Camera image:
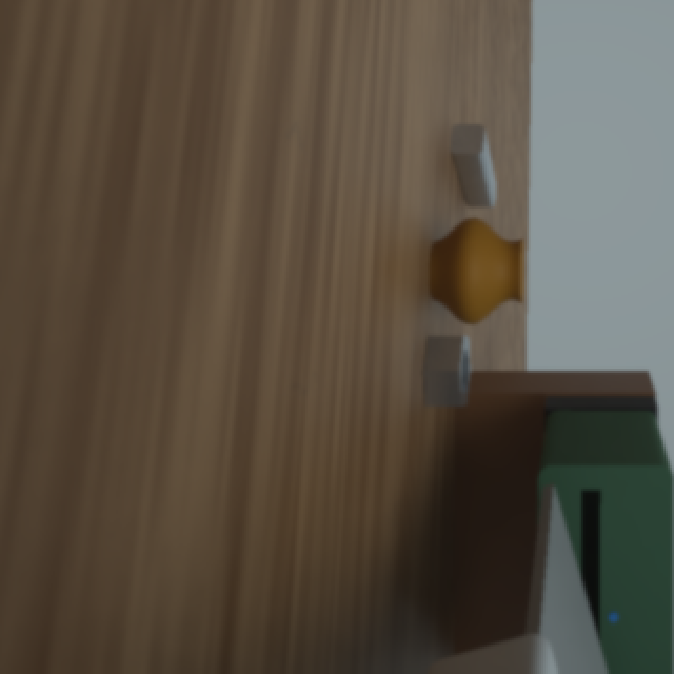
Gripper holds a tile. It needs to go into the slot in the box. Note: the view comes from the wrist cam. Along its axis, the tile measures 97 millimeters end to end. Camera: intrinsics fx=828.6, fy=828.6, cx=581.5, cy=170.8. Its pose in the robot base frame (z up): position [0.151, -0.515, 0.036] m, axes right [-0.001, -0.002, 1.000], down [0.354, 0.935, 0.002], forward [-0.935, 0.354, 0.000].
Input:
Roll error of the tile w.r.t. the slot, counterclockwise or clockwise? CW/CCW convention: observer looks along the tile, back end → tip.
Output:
counterclockwise
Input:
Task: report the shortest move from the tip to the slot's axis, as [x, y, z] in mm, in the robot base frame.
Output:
[1.8, 4.7, 1.7]
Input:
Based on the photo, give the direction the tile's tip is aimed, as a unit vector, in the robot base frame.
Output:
[-0.94, 0.35, 0.00]
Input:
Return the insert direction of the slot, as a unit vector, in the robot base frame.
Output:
[-0.94, 0.35, 0.00]
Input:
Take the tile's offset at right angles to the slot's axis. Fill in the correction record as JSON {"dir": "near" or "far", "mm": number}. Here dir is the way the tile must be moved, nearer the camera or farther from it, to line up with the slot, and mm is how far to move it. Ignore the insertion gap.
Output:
{"dir": "far", "mm": 5.0}
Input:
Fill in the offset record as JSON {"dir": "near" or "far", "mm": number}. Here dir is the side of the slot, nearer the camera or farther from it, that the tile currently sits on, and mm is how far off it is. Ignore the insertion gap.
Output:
{"dir": "near", "mm": 5.0}
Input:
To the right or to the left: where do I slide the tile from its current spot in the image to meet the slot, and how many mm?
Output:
To the right, 1.6 mm
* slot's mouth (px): (590, 616)
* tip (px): (583, 605)
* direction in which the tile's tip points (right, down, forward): [0.00, 0.00, 1.00]
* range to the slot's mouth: 20.6 cm
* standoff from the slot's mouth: 4.8 mm
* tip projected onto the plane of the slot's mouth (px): (583, 593)
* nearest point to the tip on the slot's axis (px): (590, 628)
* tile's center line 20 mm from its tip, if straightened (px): (583, 660)
